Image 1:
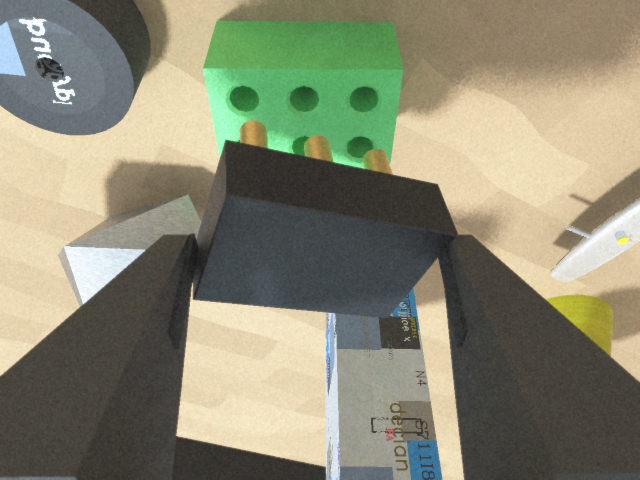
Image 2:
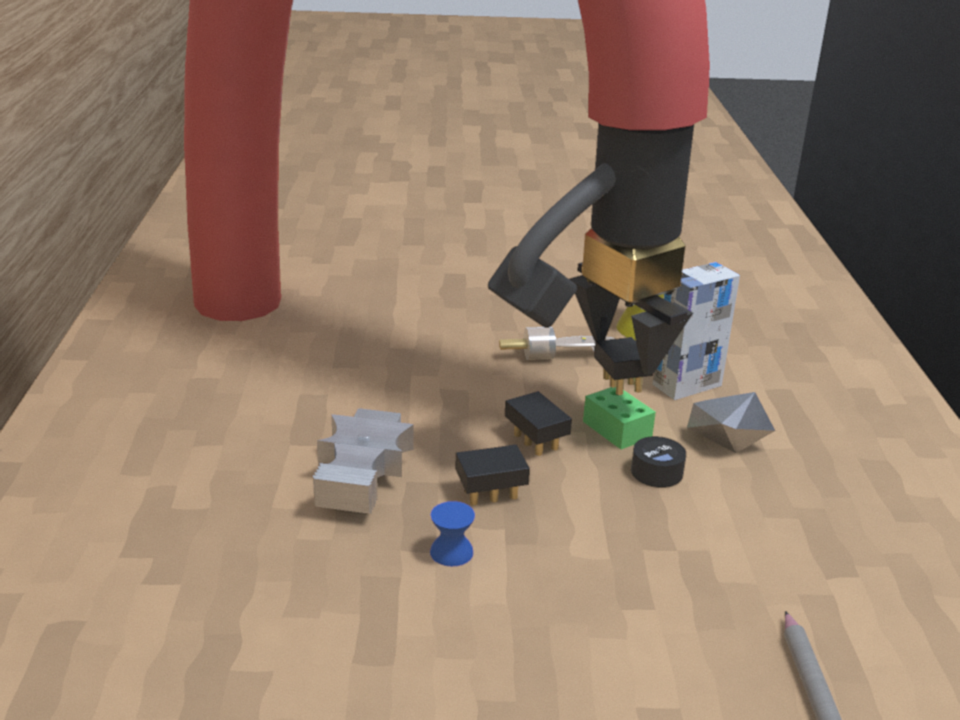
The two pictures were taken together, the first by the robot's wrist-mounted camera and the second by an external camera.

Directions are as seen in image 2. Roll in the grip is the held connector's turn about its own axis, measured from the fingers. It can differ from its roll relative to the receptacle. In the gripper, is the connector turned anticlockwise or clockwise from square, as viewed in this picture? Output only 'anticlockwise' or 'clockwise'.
clockwise

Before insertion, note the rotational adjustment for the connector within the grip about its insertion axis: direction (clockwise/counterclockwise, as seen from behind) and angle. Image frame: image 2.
Counterclockwise, 21°

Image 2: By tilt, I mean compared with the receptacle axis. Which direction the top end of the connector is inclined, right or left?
It is inclined to the left.

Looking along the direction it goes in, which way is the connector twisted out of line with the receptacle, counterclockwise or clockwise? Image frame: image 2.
It's twisted 21° clockwise out of line.

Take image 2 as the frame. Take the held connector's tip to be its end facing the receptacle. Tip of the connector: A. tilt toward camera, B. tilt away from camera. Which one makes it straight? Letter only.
B
